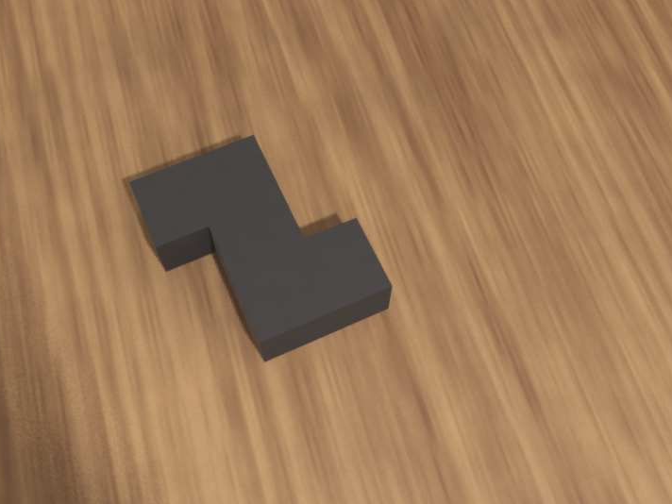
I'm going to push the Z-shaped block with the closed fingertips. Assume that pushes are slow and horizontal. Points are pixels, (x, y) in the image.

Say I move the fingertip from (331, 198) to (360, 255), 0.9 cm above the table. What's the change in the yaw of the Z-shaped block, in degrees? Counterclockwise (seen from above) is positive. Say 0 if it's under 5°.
-14
